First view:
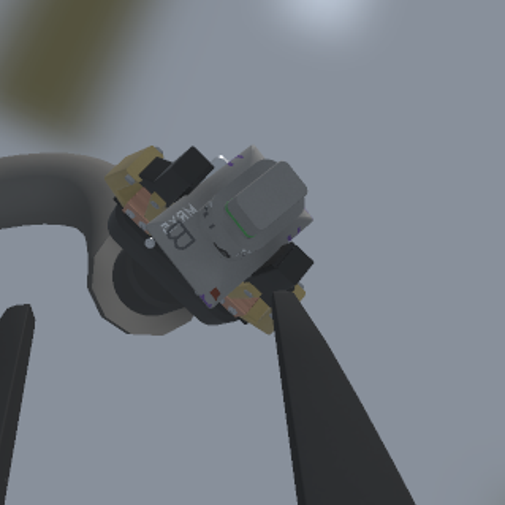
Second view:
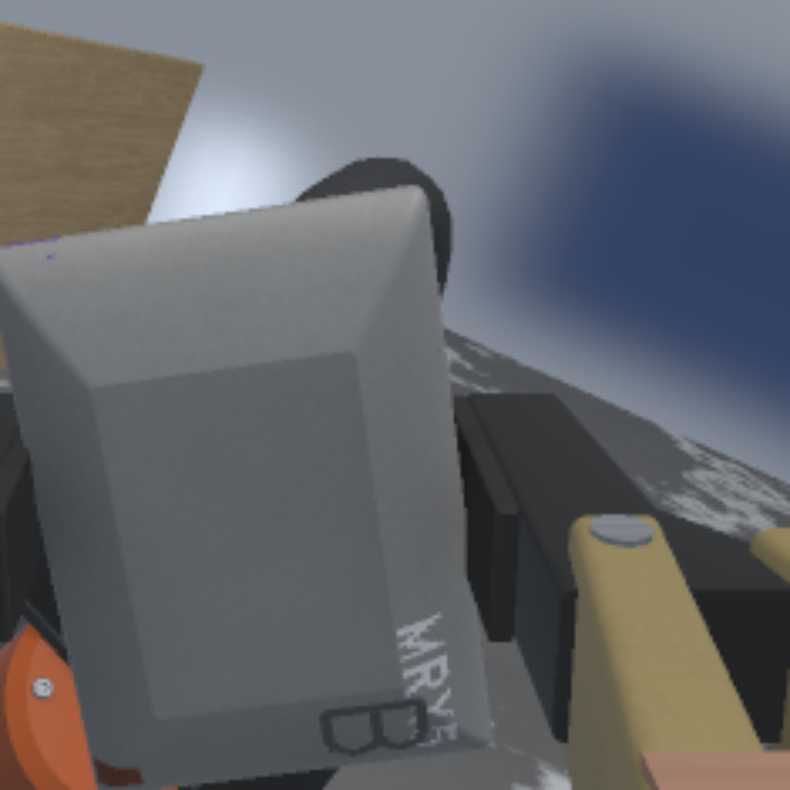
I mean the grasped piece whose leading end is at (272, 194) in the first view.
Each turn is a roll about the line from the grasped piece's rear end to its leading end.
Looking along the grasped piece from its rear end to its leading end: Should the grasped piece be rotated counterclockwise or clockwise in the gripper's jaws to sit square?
clockwise
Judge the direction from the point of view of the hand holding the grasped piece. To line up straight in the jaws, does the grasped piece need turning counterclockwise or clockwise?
clockwise
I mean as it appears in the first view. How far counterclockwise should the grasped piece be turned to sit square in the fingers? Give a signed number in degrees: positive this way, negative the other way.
9
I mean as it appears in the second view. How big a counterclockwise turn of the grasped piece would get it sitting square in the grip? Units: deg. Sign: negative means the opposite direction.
-9
